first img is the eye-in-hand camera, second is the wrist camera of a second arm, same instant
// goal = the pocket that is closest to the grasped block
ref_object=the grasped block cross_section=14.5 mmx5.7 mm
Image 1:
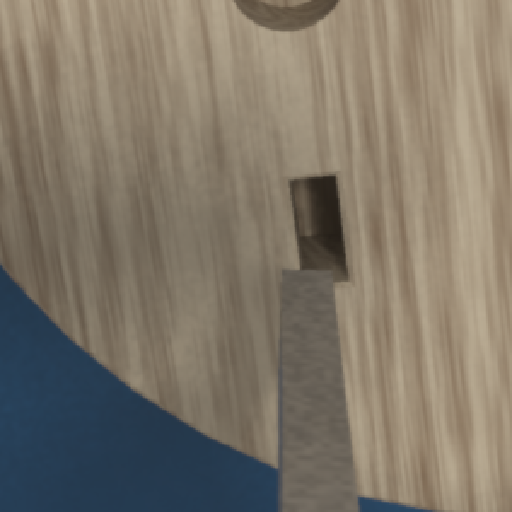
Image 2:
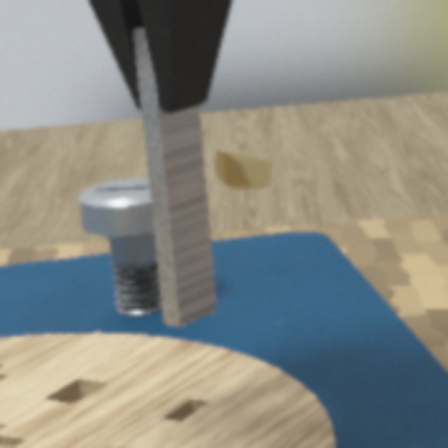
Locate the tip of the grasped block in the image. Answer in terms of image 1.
(304, 327)
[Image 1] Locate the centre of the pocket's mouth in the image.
(319, 232)
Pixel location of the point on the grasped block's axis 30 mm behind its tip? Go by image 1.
(311, 464)
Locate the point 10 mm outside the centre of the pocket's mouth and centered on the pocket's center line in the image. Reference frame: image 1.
(322, 259)
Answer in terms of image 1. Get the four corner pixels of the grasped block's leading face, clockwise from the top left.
(281, 267), (331, 269), (326, 386), (278, 385)
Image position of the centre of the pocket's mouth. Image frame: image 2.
(185, 408)
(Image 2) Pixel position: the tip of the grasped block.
(190, 317)
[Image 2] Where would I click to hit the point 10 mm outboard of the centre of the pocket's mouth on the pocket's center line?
(182, 373)
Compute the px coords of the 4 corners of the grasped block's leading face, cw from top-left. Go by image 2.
(163, 324), (200, 308), (217, 311), (180, 327)
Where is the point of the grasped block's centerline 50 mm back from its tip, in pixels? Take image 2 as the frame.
(172, 122)
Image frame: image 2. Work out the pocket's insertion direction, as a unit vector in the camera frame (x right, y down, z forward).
[0.09, 0.90, 0.42]
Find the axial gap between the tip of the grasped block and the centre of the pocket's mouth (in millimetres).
25.0 mm
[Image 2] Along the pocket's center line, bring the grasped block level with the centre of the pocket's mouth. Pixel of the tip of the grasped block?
(199, 406)
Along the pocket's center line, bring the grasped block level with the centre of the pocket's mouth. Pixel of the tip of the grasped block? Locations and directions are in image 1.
(300, 251)
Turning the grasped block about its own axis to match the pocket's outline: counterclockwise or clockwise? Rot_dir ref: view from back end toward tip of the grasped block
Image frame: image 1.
Counterclockwise
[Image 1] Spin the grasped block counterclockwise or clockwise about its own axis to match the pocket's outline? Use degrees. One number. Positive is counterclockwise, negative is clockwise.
9
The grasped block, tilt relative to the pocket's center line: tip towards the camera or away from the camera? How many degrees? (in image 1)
0 degrees
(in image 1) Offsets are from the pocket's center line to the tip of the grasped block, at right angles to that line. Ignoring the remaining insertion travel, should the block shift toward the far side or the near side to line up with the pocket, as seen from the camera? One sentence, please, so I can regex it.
It should shift toward the near side.
